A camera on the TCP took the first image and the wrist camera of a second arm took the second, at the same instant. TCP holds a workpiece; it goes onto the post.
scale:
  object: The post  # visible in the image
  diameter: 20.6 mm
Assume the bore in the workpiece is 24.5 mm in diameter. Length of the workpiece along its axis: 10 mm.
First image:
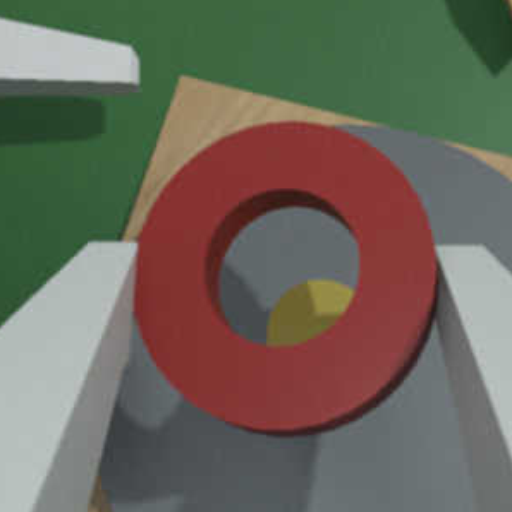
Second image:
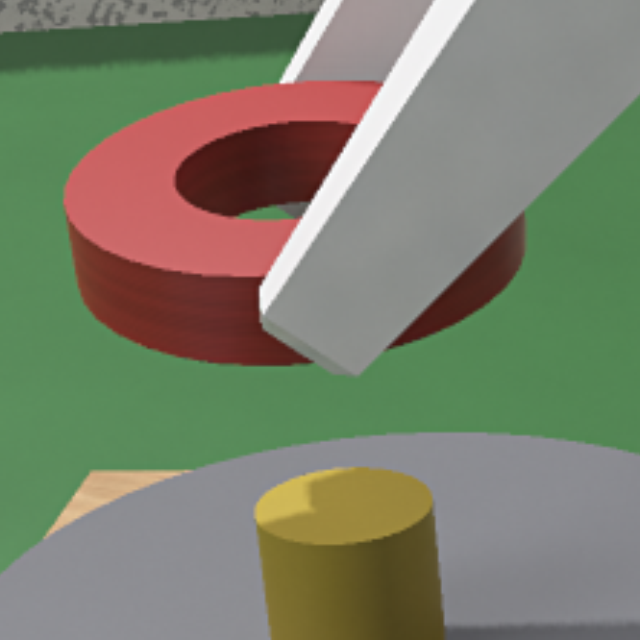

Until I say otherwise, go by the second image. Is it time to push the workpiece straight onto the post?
No. Swing the workpiece's back end 10° away from the viewer, pivoting on its leading end. Shift the workpiece 1.8 mm to the right and 5.9 mm away from the viewer. Then slide it straight on.
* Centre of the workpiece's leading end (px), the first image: [292, 280]
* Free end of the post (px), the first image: [321, 334]
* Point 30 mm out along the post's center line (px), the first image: [327, 296]
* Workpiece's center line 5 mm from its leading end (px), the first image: [286, 272]
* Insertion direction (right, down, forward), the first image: [-0.02, 0.49, 0.87]
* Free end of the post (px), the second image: [343, 504]
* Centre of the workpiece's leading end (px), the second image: [298, 252]
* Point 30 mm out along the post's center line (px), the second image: [316, 257]
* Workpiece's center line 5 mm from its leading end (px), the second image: [294, 210]
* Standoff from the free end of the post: 32.6 mm
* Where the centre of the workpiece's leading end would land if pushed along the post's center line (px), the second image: [329, 527]
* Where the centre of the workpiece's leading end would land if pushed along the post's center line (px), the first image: [290, 322]
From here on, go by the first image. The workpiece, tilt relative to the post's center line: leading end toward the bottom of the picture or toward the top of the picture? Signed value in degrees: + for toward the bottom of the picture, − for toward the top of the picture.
0
